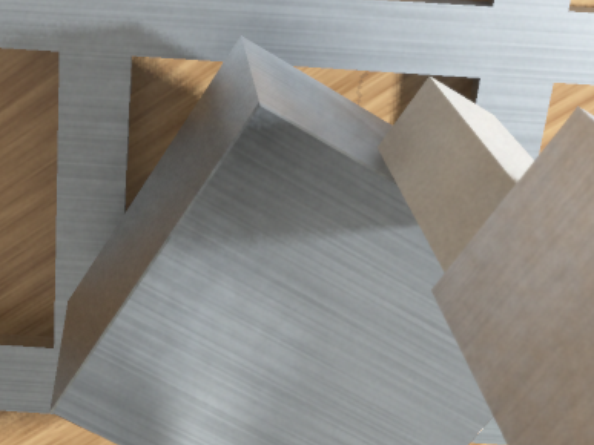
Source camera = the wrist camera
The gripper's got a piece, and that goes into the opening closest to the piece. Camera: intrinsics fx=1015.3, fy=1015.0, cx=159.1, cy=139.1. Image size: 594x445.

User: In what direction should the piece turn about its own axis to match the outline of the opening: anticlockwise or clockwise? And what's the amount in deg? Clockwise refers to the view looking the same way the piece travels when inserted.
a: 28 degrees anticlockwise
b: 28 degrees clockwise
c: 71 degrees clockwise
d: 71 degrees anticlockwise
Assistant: a
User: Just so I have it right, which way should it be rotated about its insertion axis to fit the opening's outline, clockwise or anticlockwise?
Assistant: Anticlockwise
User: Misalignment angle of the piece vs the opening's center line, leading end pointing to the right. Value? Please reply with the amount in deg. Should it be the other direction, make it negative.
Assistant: -2
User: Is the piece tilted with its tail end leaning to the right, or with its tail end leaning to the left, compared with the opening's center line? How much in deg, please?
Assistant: Right, 2 degrees
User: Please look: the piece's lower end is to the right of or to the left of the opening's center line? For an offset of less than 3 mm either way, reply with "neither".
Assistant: neither
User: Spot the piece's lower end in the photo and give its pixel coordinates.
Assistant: [289, 251]
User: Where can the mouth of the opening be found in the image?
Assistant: [288, 223]
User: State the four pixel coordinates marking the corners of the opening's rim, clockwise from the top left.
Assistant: [131, 56], [480, 77], [428, 373], [118, 352]
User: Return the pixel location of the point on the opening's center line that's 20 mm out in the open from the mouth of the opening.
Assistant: [297, 277]
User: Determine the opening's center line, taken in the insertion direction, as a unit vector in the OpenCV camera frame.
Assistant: [0.04, -0.36, 0.93]
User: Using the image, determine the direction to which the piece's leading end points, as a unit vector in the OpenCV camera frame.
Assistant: [0.00, -0.37, 0.93]
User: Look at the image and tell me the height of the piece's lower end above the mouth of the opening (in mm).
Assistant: 11.3 mm
